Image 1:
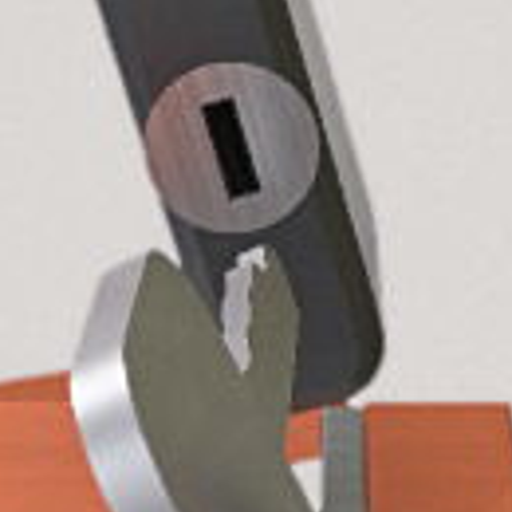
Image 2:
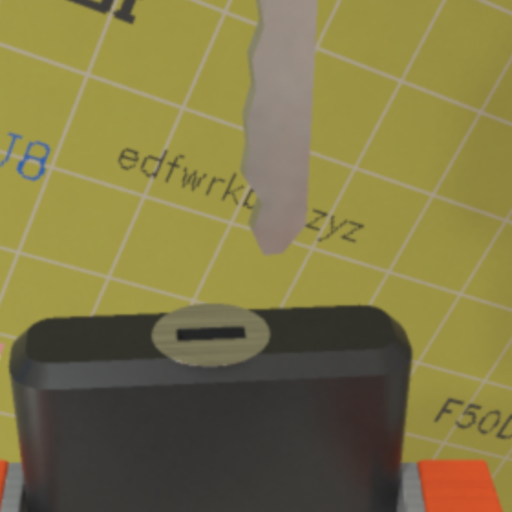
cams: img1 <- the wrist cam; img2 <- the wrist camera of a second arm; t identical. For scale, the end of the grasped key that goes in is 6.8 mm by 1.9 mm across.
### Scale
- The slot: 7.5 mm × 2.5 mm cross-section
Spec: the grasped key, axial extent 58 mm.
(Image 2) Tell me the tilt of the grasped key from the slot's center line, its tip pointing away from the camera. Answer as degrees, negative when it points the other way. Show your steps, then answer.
Tip at (271, 249)
20 mm back along its center line: (276, 64)
If it were straight, that would be at (274, 62)
The difference has a component of 2.5 px toward the camera
At about 3.7 px/mm, that's 2.5 / 3.7 = 0.7 mm
Its tail end leans asin(0.7 / 20) = 2° that way, so its tip points away from the camera
Answer: 2
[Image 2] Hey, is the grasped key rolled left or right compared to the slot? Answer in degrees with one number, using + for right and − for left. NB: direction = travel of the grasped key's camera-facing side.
10
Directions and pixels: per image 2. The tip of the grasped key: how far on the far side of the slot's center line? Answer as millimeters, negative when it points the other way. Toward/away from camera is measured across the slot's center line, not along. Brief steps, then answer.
Image 2: tip at (271, 249), slot at (210, 333)
Image 1: tip at (266, 265), slot at (231, 148)
Let g be the gap along the axis, d the offset away from image 2's camera, and s the offset to the right in image 2
s ≈ 6.4 mm
In image 2 it looks 8.7 mm out along the axis: 0.85 g + 0.53 d - 0.02 s = 8.7
In image 1 it looks 3.4 mm across the axis (right is positive): 0.95 d + 0.31 s = 3.4
Solving: g = 9.5 mm, d = 1.5 mm
Answer: 1.5
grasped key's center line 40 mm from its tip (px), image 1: (233, 492)
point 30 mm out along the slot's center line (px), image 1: (217, 273)
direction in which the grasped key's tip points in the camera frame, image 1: [0.04, -0.35, 0.94]
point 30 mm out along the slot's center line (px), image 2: (207, 62)
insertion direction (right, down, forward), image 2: [0.01, 0.81, 0.59]
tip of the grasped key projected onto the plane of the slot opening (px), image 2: (269, 326)
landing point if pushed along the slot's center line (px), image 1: (268, 227)
